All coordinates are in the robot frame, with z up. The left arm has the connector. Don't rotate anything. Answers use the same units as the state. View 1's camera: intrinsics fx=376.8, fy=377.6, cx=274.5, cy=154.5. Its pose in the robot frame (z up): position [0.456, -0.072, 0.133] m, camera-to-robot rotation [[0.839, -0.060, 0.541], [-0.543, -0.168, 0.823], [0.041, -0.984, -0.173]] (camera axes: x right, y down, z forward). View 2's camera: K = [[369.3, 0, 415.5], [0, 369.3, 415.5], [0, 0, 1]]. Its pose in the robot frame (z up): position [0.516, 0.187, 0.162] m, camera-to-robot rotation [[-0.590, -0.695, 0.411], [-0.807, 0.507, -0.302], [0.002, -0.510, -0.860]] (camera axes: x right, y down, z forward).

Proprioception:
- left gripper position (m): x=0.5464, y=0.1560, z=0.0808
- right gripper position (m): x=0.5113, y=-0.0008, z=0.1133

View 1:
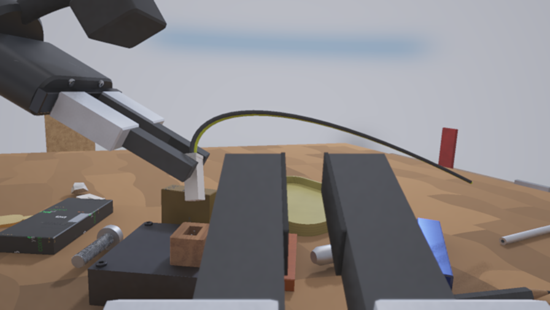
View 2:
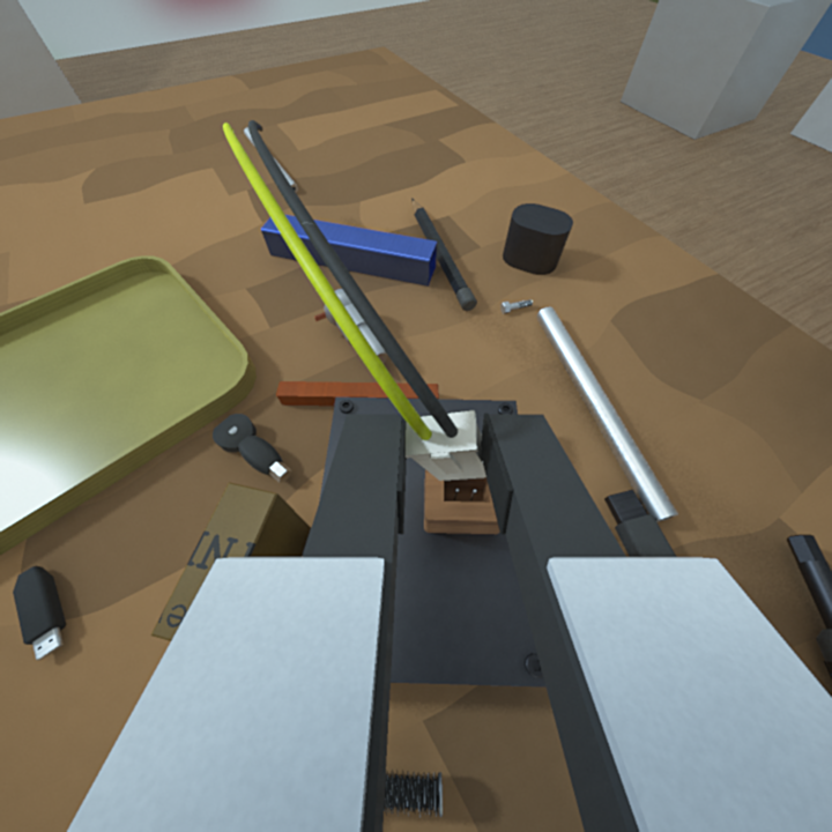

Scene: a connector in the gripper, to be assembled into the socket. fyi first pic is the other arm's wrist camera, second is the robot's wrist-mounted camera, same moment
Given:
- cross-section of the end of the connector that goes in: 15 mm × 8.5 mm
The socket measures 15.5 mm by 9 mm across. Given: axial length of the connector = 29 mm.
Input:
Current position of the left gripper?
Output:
x=0.5464, y=0.1560, z=0.0808
